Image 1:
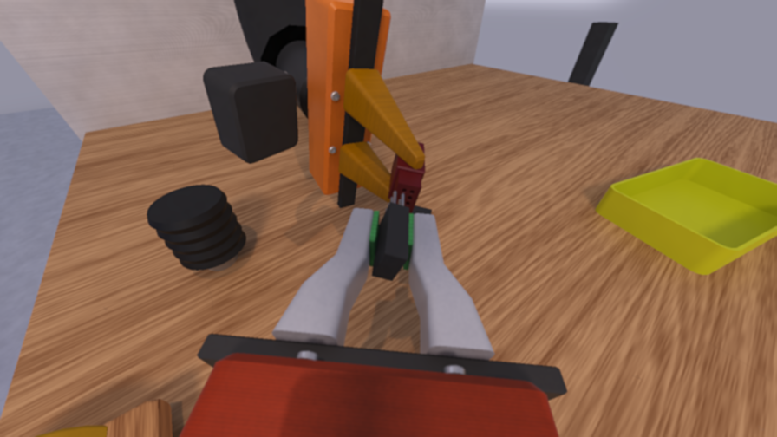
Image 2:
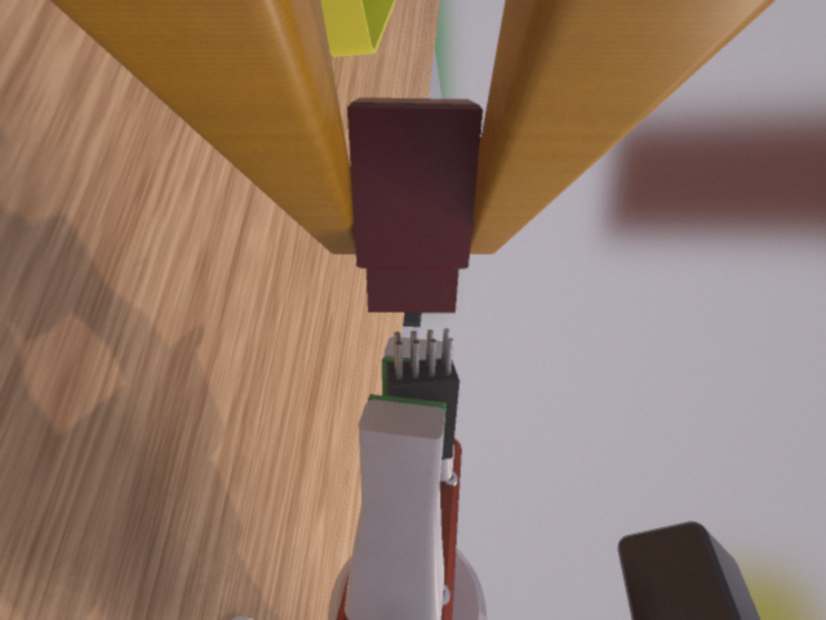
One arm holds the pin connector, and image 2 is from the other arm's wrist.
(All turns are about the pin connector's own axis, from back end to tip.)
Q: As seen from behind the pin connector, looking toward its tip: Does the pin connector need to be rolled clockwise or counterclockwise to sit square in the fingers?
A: Counterclockwise

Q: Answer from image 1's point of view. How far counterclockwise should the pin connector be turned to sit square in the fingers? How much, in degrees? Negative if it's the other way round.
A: +16.6
